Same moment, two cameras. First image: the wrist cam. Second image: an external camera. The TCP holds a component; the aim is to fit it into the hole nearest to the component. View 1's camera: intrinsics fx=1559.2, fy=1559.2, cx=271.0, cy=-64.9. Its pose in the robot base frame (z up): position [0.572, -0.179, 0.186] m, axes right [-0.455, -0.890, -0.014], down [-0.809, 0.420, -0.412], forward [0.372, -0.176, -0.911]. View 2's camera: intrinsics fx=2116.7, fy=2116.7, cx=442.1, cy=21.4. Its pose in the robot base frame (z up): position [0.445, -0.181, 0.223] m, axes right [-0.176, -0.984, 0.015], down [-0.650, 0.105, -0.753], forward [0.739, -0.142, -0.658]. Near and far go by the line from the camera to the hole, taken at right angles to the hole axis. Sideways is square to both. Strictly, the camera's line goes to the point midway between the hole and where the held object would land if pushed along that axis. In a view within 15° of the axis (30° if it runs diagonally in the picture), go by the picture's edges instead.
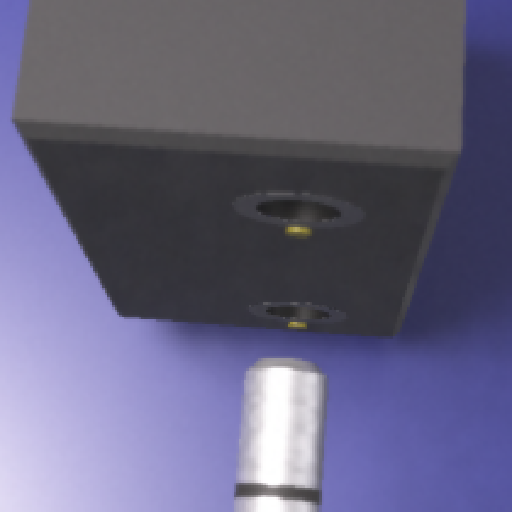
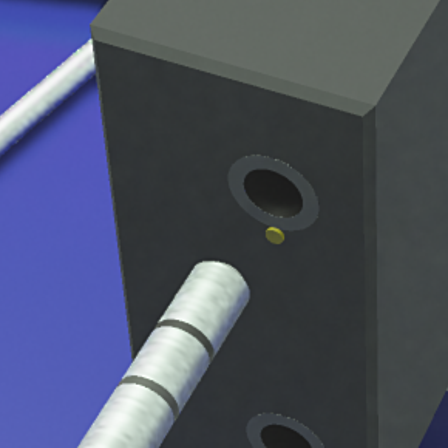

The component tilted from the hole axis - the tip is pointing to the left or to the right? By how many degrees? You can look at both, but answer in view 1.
0°
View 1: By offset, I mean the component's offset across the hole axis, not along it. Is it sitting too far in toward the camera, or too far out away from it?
Too far out away from it
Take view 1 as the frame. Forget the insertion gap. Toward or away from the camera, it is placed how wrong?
Too far away from the camera
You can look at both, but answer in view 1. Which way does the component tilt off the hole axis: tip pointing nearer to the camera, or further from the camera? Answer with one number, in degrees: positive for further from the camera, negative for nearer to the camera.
0
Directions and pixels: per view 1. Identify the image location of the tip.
(287, 363)
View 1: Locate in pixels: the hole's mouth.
(298, 210)
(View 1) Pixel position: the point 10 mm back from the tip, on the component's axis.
(277, 502)
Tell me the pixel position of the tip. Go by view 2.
(225, 278)
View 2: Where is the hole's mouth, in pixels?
(273, 193)
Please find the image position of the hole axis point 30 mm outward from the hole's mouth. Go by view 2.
(138, 407)
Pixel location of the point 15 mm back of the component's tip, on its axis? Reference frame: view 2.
(156, 387)
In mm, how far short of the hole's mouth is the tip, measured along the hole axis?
11.5 mm
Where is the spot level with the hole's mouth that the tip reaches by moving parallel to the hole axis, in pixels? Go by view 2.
(273, 201)
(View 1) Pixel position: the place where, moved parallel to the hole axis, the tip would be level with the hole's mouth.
(298, 214)
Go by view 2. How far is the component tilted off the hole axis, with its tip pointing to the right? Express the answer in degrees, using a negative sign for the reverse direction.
0
